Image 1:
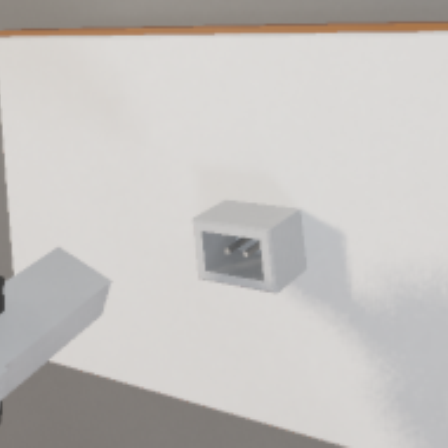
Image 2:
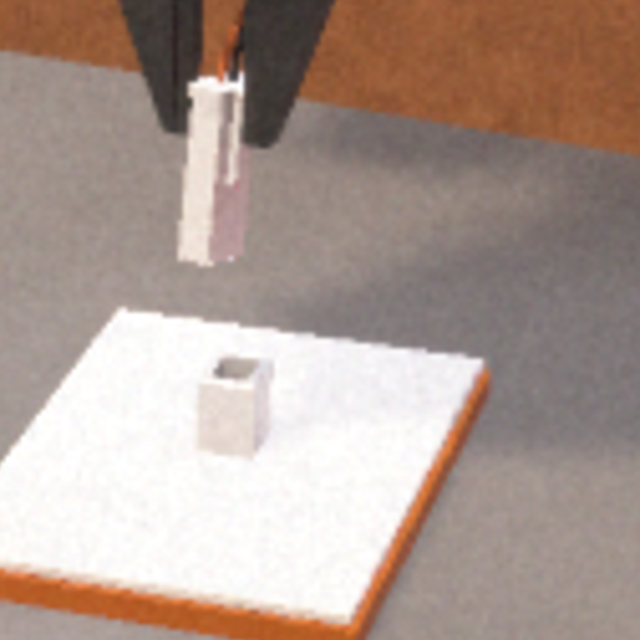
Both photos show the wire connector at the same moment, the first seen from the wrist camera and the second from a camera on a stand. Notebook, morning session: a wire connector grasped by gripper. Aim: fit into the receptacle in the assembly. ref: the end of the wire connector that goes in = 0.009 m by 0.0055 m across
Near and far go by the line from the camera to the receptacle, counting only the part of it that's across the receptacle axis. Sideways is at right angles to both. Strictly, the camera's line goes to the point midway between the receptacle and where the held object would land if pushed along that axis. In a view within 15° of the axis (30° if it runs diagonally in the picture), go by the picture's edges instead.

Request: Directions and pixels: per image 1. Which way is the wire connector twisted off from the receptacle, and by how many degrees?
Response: Clockwise, 24°

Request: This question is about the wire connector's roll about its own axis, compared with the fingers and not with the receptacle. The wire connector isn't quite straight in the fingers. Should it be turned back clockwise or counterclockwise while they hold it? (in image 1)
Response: It should be turned back counterclockwise, 17 degrees.

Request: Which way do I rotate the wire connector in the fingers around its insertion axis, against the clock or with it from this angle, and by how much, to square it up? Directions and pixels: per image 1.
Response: Against the clock, 17°

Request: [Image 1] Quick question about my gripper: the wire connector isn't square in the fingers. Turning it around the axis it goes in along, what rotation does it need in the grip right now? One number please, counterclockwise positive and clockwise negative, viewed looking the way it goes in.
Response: 17°

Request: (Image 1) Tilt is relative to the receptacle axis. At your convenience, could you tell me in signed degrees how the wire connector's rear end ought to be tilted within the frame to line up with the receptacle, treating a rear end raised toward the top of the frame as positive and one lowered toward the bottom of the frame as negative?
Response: +4°

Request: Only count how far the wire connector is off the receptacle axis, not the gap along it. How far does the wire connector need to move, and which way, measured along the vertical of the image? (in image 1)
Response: 8 mm toward the bottom

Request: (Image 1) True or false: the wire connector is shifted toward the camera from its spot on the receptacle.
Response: False
